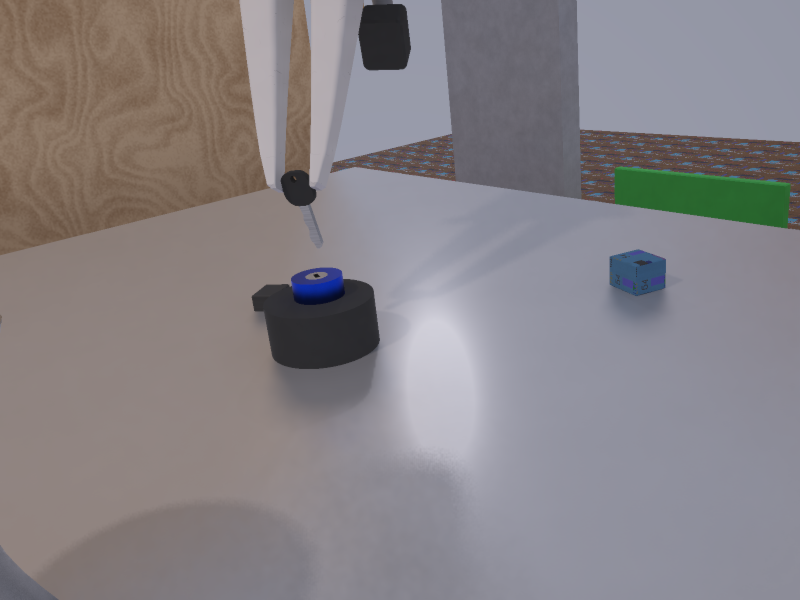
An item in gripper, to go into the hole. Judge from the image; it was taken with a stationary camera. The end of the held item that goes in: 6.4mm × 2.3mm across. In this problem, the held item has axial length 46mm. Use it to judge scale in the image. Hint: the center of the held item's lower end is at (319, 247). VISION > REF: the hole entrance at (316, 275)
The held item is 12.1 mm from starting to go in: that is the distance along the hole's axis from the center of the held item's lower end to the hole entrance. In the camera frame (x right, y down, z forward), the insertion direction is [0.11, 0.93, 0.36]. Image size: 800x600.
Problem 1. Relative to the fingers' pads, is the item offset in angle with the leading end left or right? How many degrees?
8° right
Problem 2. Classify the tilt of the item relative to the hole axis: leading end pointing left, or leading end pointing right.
right
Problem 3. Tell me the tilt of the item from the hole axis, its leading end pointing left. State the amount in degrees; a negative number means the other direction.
-10
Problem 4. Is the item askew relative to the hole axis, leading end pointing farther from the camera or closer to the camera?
farther
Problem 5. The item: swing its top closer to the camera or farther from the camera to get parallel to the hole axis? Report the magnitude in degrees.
4° farther
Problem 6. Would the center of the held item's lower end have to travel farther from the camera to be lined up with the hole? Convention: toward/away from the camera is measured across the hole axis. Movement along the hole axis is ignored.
no
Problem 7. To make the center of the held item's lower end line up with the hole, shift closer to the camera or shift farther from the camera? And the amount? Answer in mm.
12.4 mm closer
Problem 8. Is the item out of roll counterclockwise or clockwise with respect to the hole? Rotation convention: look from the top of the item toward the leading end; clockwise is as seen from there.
counterclockwise
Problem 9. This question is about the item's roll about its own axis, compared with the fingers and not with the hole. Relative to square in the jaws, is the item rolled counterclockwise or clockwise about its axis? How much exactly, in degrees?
Can't tell exactly from this view: probably between 20° clockwise and 21° counterclockwise. I'd look again from closer, or from another side.
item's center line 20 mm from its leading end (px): (307, 215)
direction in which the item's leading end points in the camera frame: [0.27, 0.86, 0.44]
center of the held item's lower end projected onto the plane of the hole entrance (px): (322, 268)
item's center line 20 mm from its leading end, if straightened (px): (314, 212)
